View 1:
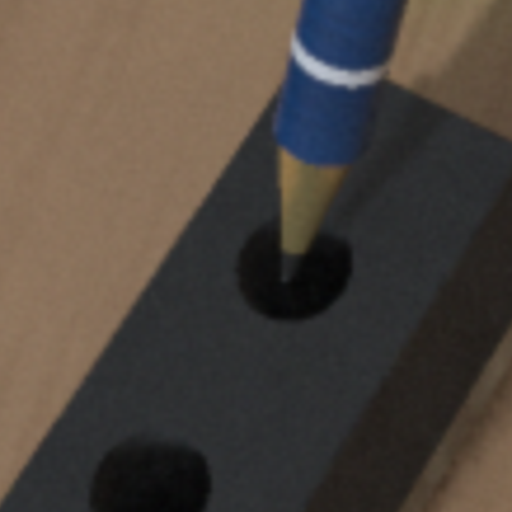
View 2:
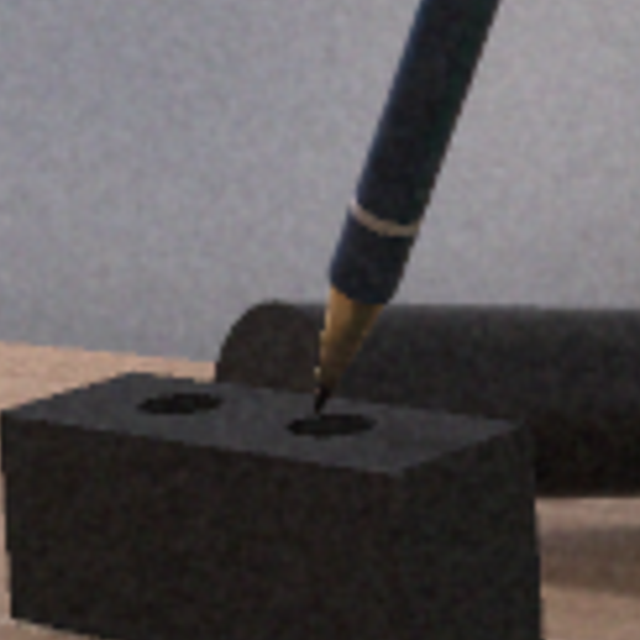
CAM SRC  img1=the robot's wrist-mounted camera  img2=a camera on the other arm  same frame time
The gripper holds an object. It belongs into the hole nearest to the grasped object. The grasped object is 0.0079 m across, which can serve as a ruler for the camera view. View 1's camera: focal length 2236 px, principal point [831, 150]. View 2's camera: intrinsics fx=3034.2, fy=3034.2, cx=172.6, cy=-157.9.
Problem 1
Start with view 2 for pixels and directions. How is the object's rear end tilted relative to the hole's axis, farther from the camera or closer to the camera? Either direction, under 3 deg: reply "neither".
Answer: Closer
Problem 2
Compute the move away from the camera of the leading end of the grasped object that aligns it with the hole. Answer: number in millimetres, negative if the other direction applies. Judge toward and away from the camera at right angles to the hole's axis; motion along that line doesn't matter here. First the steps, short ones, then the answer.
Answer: View 2: leading end at [316, 411], hole at [331, 425]
View 1: leading end at [286, 279], hole at [294, 266]
Let g be the gap along the axis, d the offset away from view 2's camera, and s the offset to the right in view 2
s ≈ -1.6 mm
In view 2 it looks 1.6 mm out along the axis: 0.97 g + 0.23 d = 1.6
In view 1 it looks -1.2 mm across the axis (right is positive): -0.91 d + 0.43 s = -1.2
Solving: g = 1.5 mm, d = 0.6 mm
Answer: -0.6
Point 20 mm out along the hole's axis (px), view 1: [235, 184]
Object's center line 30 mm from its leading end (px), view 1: [347, 29]
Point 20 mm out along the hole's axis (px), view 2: [320, 246]
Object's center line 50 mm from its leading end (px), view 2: [445, 41]
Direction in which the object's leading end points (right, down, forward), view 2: [-0.25, 0.85, 0.46]
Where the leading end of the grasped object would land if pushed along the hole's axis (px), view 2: [317, 425]
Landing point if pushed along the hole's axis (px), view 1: [290, 284]
